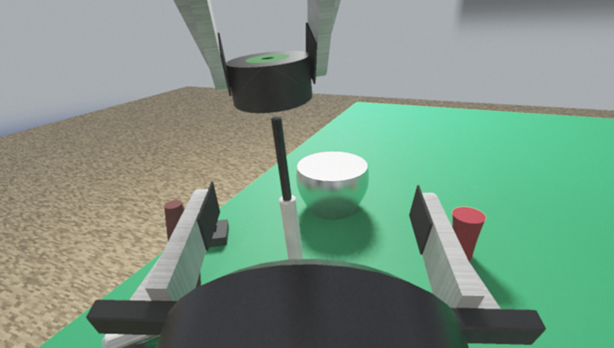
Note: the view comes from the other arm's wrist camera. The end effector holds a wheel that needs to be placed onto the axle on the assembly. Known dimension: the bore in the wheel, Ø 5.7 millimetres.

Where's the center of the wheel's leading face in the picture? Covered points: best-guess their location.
(273, 100)
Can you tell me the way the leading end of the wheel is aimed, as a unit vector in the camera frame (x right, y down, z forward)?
[0.09, 0.87, 0.48]
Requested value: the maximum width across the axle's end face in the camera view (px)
11
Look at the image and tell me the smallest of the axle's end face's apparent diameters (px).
4
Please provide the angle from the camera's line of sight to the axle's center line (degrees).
71
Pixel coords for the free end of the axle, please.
(276, 118)
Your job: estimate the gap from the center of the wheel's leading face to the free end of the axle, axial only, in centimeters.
0.8
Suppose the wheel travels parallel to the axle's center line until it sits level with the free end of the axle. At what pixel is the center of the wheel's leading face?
(275, 117)
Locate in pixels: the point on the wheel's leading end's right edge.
(312, 96)
